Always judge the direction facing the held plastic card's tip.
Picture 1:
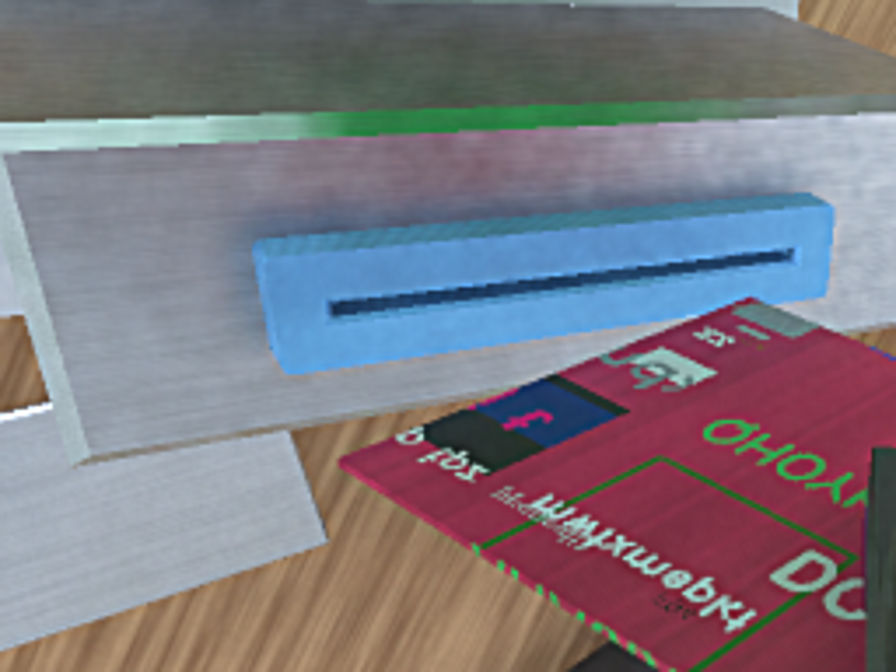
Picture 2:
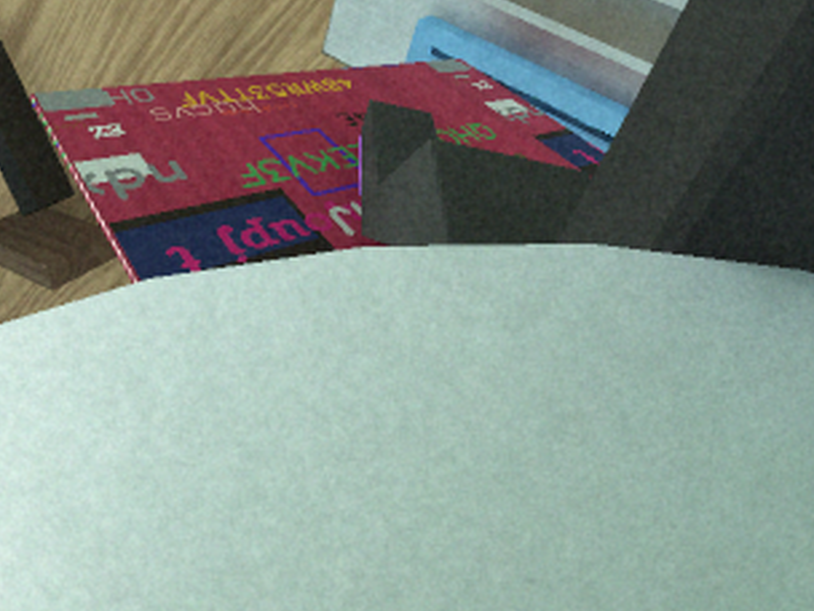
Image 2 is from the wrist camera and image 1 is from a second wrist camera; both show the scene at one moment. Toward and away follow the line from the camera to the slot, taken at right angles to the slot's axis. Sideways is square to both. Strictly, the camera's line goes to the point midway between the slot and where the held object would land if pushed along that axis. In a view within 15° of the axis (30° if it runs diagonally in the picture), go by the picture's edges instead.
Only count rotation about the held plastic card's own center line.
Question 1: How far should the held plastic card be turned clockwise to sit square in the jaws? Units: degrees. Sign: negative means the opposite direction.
-1.8
